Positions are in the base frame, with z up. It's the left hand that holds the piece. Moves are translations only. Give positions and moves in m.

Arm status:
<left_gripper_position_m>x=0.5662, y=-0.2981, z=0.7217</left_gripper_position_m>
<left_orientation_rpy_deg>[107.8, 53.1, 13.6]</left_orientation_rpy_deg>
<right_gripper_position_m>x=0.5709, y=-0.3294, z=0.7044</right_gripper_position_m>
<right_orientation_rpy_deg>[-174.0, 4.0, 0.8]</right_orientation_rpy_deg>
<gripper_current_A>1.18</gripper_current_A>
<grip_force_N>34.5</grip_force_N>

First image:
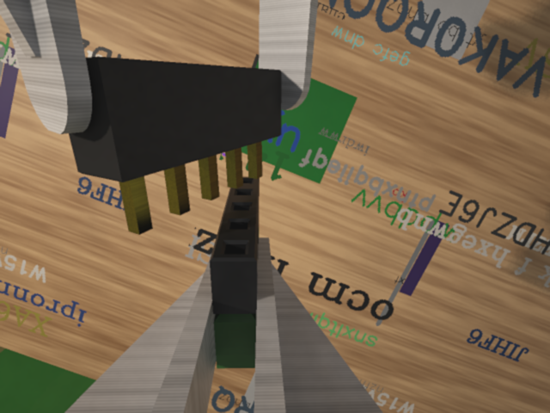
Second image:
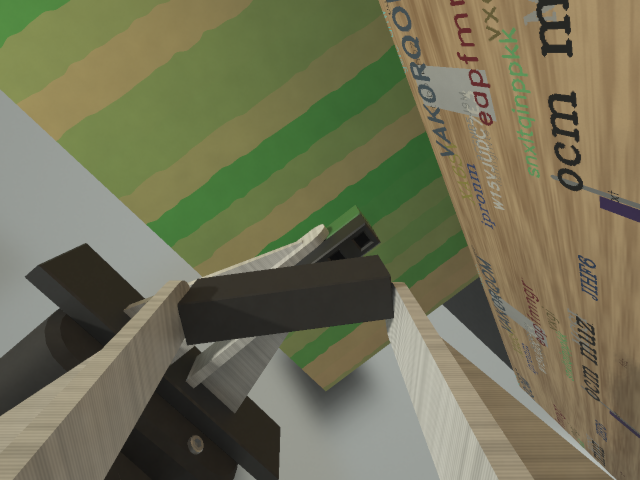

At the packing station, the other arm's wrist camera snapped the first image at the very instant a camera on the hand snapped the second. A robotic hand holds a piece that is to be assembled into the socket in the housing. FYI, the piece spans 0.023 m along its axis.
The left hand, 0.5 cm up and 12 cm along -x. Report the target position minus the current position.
x=-0.1200, y=0.0000, z=0.0050
